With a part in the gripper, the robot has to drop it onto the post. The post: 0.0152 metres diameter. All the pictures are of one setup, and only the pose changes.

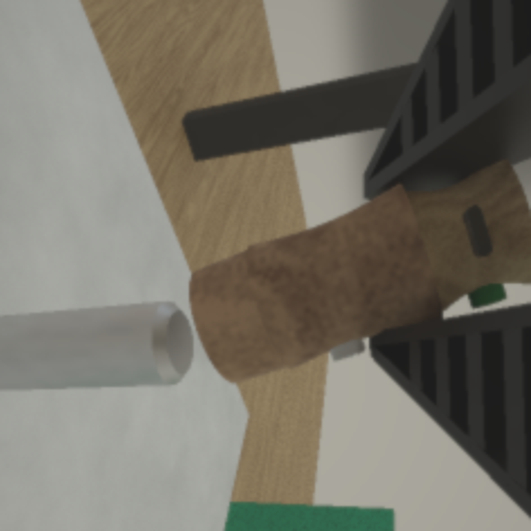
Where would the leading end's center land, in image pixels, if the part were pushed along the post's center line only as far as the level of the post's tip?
(182, 329)

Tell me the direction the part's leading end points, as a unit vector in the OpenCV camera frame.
[-0.90, 0.29, 0.32]

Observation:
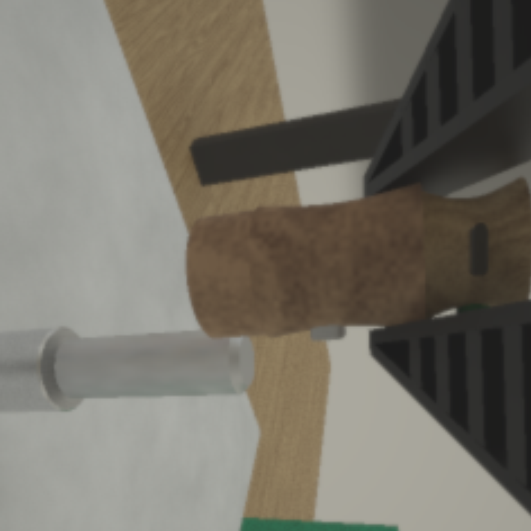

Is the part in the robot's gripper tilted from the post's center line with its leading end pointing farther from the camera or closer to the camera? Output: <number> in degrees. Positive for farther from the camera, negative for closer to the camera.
0

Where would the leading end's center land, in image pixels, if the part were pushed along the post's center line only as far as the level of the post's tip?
(201, 280)

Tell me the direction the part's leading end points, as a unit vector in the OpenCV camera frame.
[-0.95, 0.03, 0.32]

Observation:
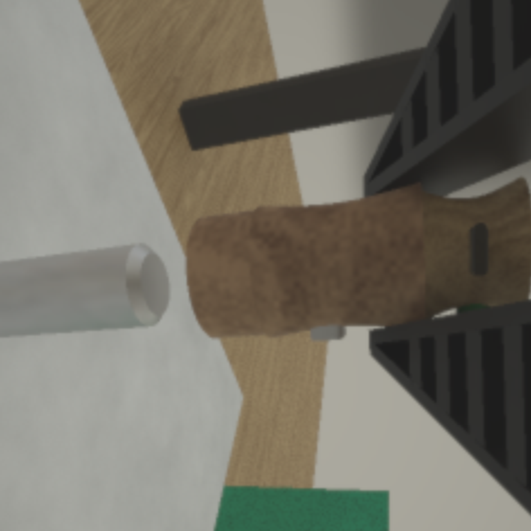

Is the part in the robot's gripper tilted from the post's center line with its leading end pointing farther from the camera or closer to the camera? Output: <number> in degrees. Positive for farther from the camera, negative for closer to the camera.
0

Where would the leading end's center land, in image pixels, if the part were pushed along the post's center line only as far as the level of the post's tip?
(156, 284)

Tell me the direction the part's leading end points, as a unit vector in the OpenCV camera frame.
[-0.95, 0.03, 0.32]

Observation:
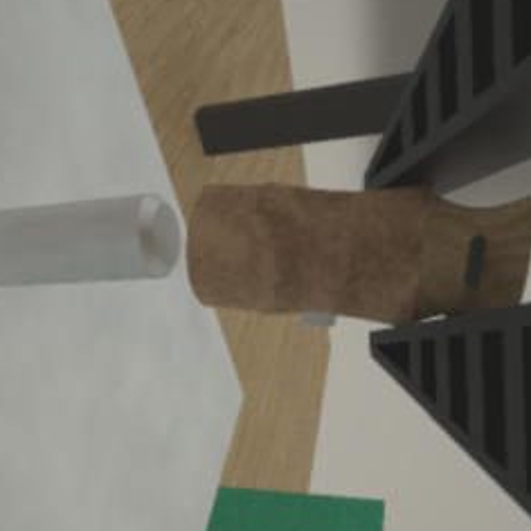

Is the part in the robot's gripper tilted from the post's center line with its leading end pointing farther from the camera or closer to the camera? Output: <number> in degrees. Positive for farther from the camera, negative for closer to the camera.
+2

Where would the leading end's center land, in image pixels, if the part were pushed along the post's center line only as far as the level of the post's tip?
(167, 250)

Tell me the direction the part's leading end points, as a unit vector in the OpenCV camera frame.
[-0.94, -0.14, 0.32]

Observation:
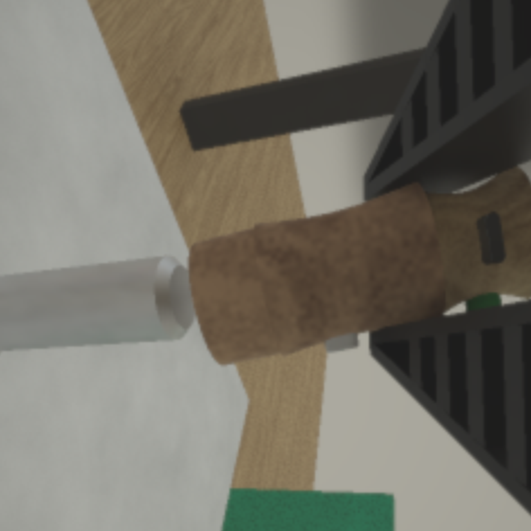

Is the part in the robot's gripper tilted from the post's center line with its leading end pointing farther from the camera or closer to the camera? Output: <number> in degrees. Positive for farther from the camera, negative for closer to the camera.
-8

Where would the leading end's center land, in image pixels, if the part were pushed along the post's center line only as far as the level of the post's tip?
(176, 308)

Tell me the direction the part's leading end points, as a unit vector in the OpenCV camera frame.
[-0.96, 0.19, 0.20]

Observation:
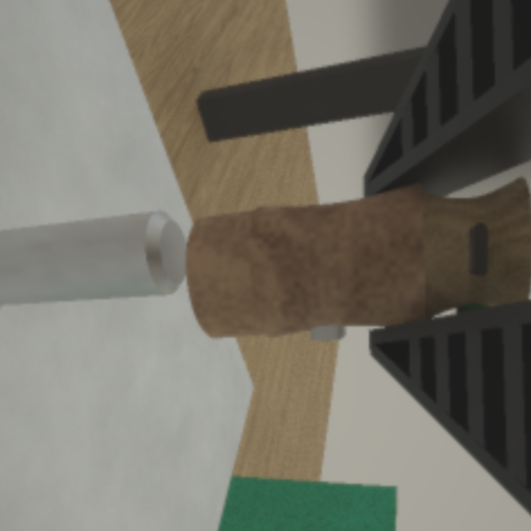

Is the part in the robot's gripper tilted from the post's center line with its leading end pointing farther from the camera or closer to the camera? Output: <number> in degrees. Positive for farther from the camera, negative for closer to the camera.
-1

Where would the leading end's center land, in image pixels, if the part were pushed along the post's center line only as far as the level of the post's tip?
(172, 281)

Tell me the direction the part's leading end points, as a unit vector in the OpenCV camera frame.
[-0.95, 0.03, 0.32]

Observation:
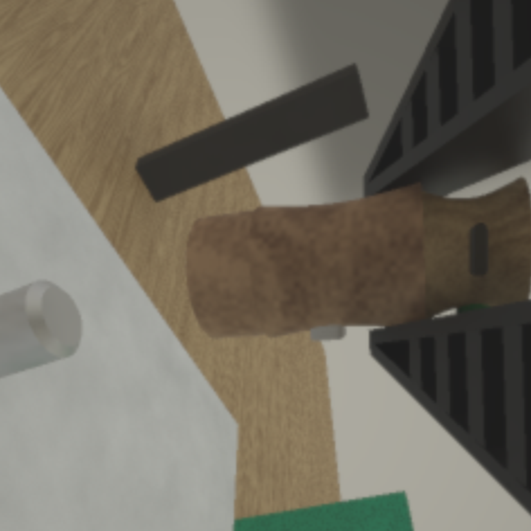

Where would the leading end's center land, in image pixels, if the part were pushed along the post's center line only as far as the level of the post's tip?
(76, 323)

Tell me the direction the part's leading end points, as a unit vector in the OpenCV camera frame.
[-0.95, 0.03, 0.32]

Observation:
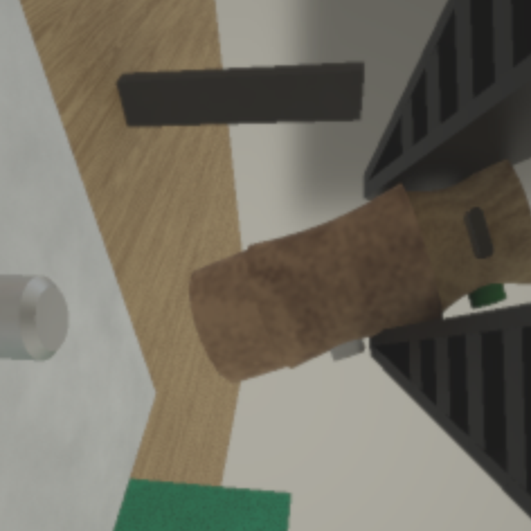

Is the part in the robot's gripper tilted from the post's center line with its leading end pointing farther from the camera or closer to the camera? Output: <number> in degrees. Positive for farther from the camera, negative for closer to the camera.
+8

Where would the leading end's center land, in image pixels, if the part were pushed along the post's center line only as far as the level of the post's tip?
(64, 321)

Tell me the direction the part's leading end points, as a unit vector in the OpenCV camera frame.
[-0.90, 0.29, 0.31]
